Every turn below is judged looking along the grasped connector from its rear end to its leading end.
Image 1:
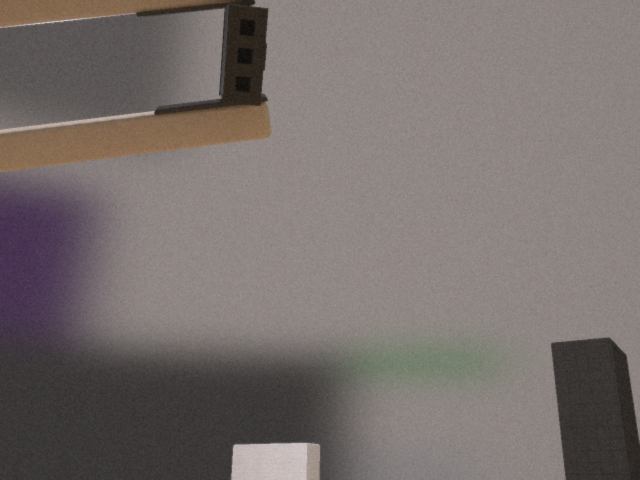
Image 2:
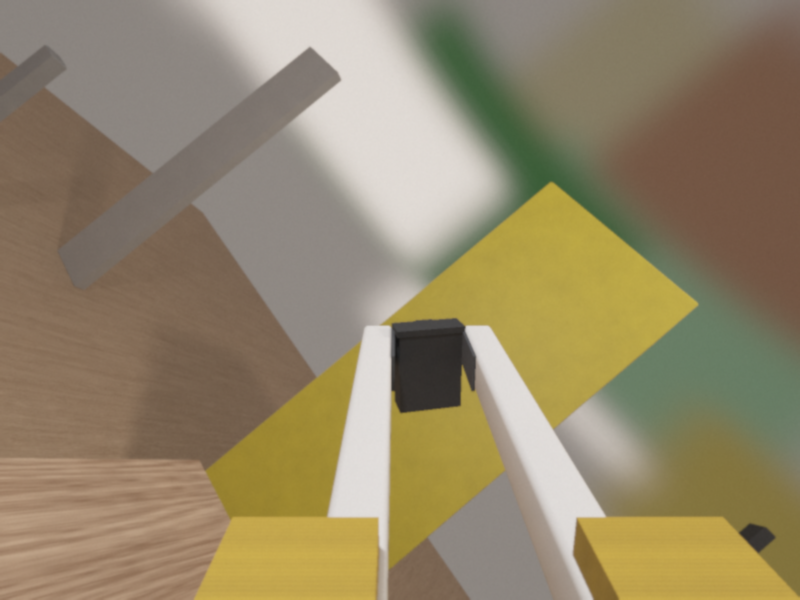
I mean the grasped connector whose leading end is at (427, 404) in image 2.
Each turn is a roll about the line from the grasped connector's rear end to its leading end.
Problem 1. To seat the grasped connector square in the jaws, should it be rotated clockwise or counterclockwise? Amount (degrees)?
Clockwise, 12 degrees
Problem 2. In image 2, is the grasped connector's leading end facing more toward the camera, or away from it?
Away
